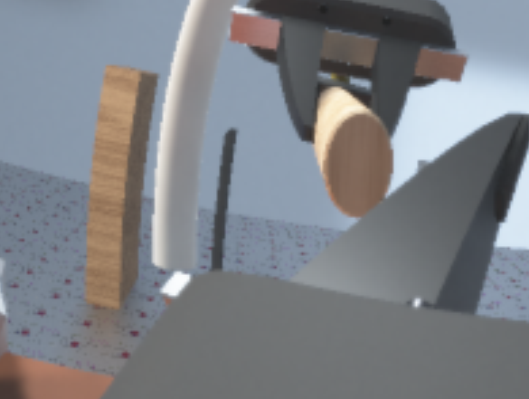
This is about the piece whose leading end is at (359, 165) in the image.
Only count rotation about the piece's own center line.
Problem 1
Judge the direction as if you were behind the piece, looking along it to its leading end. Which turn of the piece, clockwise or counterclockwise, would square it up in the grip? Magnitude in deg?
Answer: 4.2° counterclockwise
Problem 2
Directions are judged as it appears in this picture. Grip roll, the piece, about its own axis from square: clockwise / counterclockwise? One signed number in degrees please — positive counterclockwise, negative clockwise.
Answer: 4.2
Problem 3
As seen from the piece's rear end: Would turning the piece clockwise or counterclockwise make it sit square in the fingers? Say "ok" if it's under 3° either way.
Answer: Counterclockwise
